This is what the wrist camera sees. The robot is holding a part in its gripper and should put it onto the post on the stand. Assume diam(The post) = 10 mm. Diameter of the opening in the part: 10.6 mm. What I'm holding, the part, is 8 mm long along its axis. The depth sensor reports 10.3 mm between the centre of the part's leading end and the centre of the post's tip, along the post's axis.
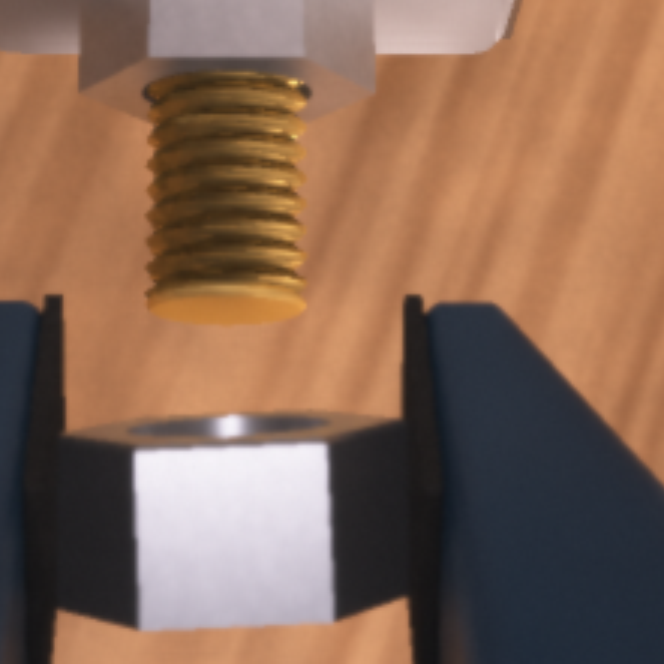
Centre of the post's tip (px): [226, 310]
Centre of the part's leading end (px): [229, 426]
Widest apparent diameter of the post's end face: 158 px
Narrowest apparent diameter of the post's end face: 31 px
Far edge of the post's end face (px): [226, 326]
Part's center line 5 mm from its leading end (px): [233, 528]
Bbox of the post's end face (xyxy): [146, 294, 305, 326]
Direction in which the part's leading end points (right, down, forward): [-0.04, -0.98, 0.20]
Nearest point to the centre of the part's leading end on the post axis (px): [225, 489]
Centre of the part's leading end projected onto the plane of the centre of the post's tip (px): [230, 223]
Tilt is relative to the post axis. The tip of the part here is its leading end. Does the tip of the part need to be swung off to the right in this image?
Yes.
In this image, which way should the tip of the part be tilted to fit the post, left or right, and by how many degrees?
Right, 2 degrees
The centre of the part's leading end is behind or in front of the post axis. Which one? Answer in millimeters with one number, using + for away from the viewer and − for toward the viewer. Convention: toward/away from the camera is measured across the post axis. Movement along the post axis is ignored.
-23
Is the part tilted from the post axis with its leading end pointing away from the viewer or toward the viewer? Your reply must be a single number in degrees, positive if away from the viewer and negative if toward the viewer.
-14
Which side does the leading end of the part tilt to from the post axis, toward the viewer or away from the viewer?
Toward
